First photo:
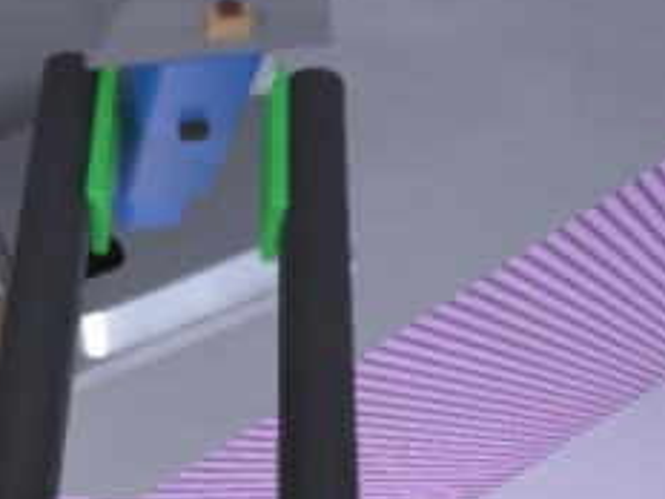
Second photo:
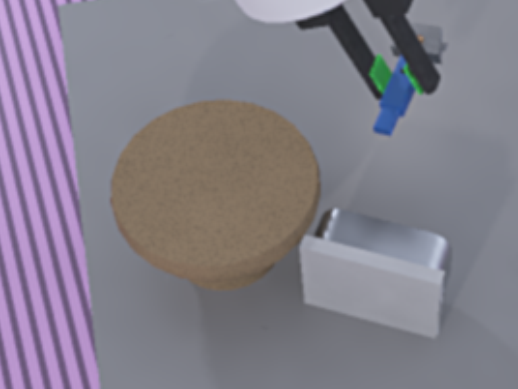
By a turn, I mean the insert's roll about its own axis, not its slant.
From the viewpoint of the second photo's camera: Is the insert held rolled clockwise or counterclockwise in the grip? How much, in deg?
16 degrees clockwise
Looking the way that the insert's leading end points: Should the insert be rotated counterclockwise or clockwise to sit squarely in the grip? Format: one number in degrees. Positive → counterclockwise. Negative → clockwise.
-16
